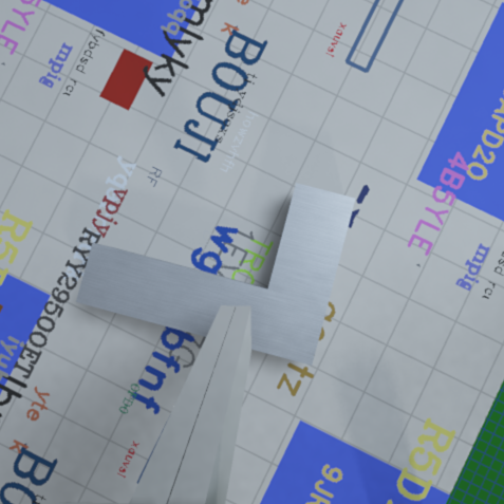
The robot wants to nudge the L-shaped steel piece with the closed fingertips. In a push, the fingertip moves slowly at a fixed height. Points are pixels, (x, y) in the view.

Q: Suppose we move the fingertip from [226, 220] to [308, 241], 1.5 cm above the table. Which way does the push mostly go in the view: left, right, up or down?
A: right

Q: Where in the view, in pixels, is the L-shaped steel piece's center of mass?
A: [238, 284]

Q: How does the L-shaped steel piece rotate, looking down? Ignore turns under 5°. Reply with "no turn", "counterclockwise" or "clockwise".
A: clockwise
